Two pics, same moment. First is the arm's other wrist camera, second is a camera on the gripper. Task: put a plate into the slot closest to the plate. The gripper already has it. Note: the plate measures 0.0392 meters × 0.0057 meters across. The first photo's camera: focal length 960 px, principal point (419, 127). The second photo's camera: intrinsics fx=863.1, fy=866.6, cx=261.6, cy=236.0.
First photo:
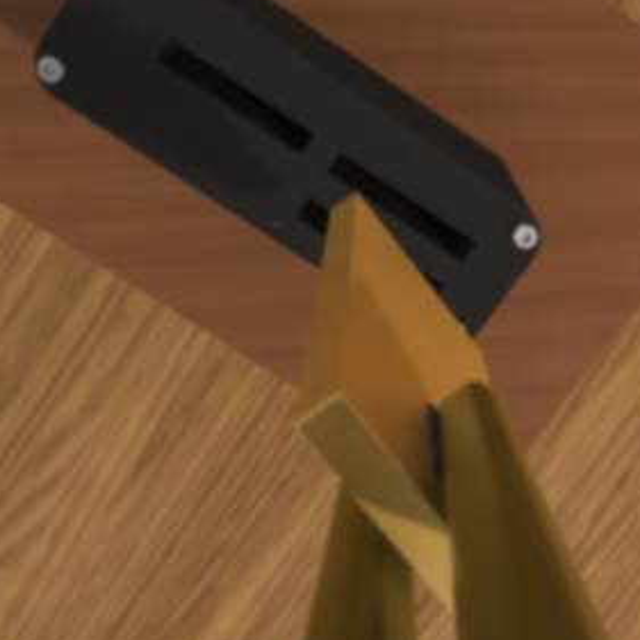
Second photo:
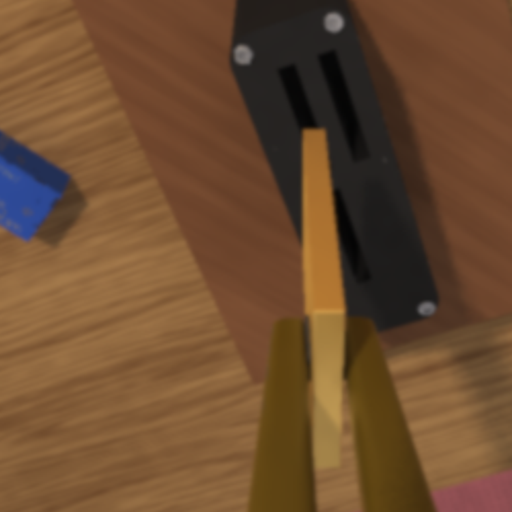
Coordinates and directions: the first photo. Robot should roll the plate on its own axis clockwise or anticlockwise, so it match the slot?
anticlockwise

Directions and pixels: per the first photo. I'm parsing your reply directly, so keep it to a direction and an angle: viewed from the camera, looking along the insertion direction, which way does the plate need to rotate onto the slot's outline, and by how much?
counterclockwise 19°

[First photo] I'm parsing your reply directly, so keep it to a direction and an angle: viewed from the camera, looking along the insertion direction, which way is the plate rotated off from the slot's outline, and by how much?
clockwise 19°
